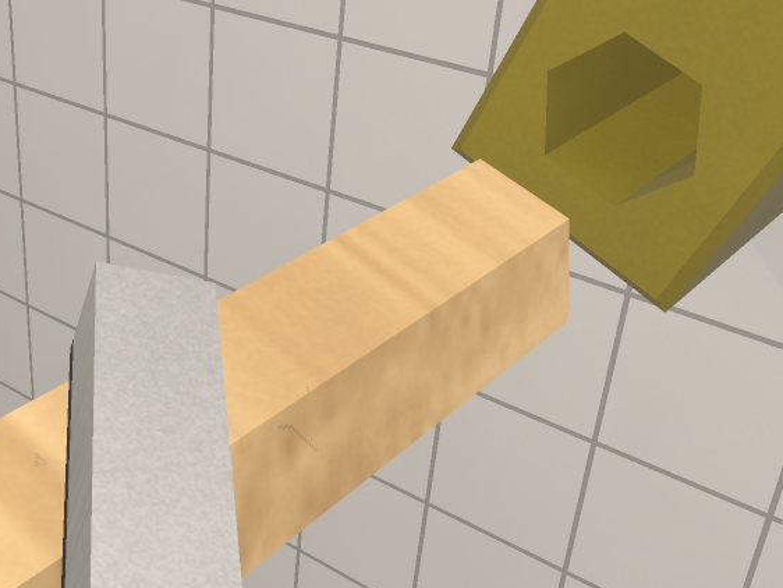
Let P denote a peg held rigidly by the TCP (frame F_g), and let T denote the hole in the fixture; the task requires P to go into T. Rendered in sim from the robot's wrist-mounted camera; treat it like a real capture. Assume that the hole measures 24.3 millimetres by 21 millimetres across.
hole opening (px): (619, 122)
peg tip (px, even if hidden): (486, 256)
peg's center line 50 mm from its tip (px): (217, 430)
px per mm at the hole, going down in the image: 7.1
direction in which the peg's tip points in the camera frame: [0.67, -0.36, 0.65]
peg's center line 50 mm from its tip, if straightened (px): (203, 443)
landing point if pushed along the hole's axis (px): (640, 154)
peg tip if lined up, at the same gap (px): (461, 218)

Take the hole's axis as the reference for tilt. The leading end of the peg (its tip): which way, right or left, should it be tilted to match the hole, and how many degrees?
Right, 2°

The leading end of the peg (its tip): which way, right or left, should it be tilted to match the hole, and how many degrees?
Right, 2°

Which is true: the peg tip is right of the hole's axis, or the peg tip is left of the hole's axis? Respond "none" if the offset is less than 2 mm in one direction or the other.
right

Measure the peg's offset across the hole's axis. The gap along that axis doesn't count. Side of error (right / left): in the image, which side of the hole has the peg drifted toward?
Right

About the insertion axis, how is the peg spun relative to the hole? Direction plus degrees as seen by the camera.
CCW 3°

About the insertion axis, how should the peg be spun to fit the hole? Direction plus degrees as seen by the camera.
CW 3°

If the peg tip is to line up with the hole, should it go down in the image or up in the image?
up

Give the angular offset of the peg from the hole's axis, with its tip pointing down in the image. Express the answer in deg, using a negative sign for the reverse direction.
+2

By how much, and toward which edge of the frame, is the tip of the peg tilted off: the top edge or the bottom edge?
2° toward the bottom edge
